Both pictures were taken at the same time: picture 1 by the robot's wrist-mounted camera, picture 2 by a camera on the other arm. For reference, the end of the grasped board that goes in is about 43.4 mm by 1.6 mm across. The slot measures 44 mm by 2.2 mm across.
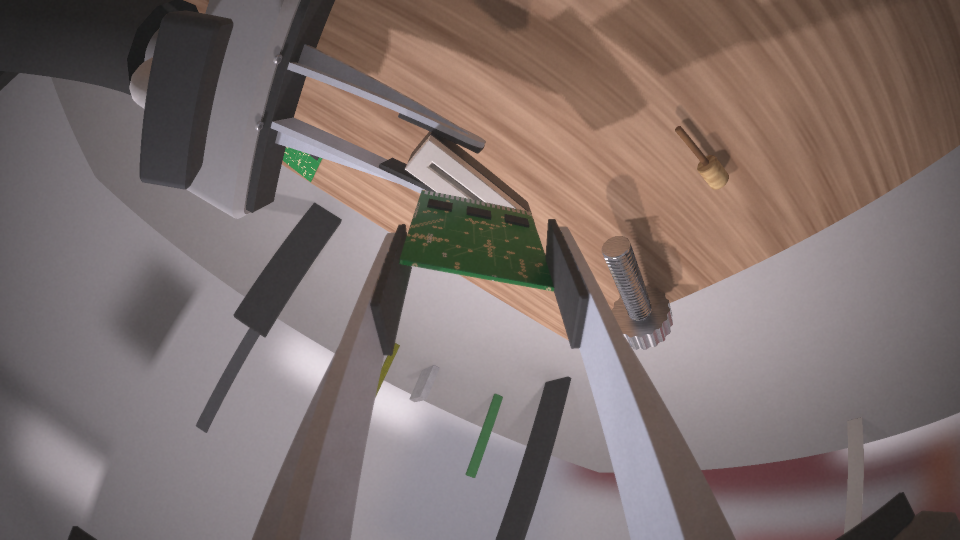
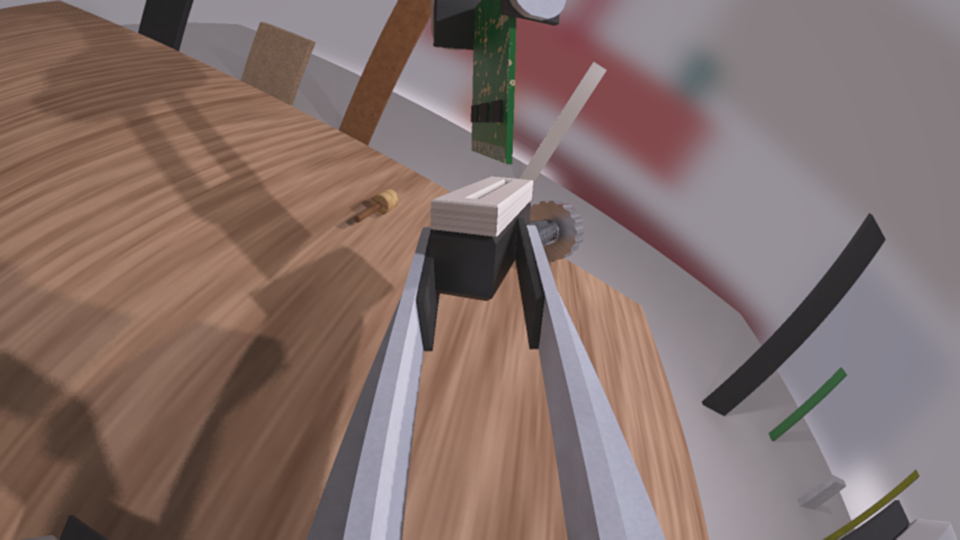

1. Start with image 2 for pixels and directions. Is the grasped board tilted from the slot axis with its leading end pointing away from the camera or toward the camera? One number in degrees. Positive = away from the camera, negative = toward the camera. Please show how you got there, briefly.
If it were straight, the grasped board would be seen about 87° from end-on
It's seen about 85° from end-on
Its rear end leans 87 - 85 = 2° toward the camera, so its leading end points away from the camera
Answer: 2
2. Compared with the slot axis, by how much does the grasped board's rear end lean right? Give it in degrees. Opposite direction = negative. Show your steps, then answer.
Leading end at (488, 156)
30 mm back along its center line: (490, 55)
If it were straight, that would be at (493, 56)
The difference has a component of 3.3 px left
At about 3.49 px/mm, that's 3.3 / 3.49 = 0.9 mm
Its rear end leans asin(0.9 / 30) = 2° that way, so its leading end points right
Answer: -2
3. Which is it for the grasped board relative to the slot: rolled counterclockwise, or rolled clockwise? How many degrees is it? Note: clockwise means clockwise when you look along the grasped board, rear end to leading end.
counterclockwise, 28 degrees
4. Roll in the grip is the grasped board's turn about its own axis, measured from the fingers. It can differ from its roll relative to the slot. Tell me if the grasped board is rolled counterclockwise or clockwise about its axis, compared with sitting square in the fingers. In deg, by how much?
clockwise, 15 degrees
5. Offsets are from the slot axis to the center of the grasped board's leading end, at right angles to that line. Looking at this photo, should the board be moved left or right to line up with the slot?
It should be moved right.
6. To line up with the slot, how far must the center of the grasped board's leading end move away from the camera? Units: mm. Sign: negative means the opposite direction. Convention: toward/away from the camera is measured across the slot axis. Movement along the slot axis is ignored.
-0.4
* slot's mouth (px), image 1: (472, 196)
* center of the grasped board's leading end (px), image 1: (476, 202)
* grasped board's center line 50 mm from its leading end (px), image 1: (479, 273)
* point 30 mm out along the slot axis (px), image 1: (474, 232)
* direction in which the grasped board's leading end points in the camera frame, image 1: [-0.03, -0.54, 0.84]
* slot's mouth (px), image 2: (493, 187)
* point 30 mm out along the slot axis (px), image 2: (499, 86)
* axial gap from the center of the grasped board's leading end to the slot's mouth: 9.1 mm
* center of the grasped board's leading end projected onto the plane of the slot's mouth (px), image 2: (486, 186)
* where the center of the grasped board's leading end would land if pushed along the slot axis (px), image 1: (476, 192)
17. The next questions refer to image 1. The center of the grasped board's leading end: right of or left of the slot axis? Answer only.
right
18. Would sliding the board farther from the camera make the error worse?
No
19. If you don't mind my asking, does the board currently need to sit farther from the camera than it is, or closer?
farther
